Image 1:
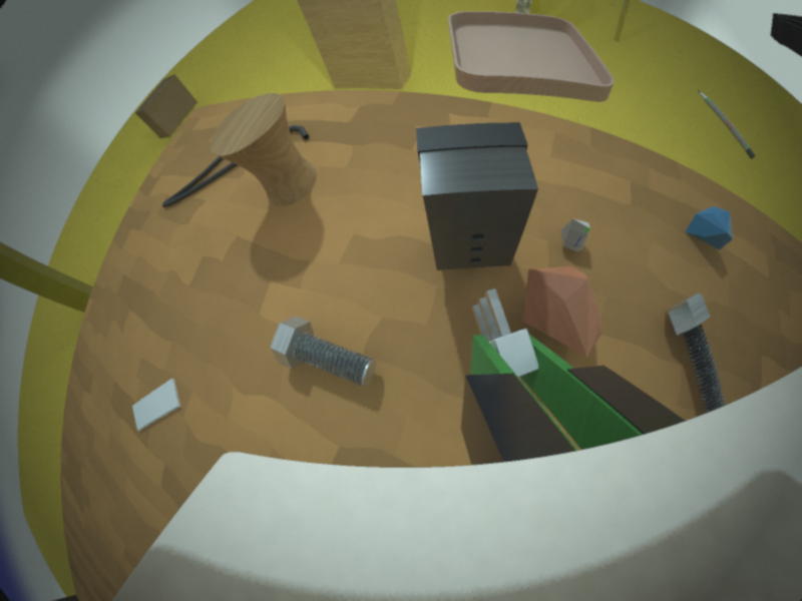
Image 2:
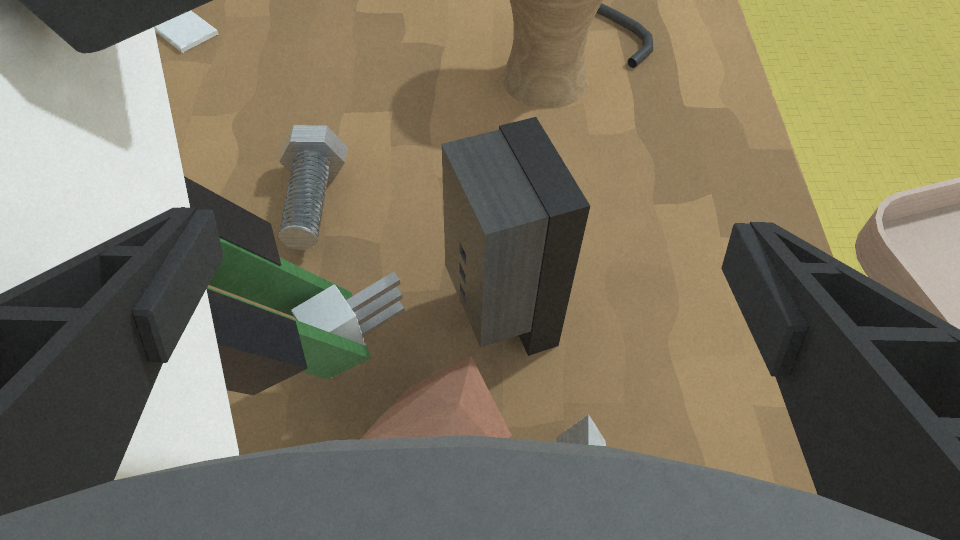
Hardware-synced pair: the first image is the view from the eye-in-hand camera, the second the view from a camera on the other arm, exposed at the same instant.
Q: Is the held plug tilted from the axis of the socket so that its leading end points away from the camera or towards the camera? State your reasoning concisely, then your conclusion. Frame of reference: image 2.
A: If it were straight, the held plug would be seen about 84° from end-on
It's seen about 80° from end-on
Its tail end leans 84 - 80 = 4° towards the camera, so its leading end points away from the camera
=> Away
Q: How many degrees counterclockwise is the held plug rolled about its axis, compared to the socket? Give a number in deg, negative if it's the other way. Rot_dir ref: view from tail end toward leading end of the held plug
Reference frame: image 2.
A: -9
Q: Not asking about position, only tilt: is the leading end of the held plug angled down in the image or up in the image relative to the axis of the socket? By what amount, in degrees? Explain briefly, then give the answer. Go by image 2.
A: Leading end at (399, 292)
20 mm back along its center line: (348, 323)
If it were straight, that would be at (342, 309)
The difference has a component of 15.6 px down in the image
At about 2.99 px/mm, that's 15.6 / 2.99 = 5.2 mm
Its tail end leans asin(5.2 / 20) = 15° that way, so its leading end points up in the image
=> Up, 15°
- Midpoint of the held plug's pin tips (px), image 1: (482, 298)
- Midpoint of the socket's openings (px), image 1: (477, 250)
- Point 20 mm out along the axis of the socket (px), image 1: (481, 292)
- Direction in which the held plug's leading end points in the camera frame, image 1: [-0.28, -0.93, 0.24]
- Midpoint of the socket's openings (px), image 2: (462, 274)
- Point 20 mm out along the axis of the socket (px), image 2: (407, 290)
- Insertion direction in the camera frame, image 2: [0.93, -0.27, 0.23]
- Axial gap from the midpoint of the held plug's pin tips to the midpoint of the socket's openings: 23.0 mm
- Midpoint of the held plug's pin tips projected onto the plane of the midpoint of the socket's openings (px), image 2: (462, 274)
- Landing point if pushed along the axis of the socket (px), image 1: (477, 250)
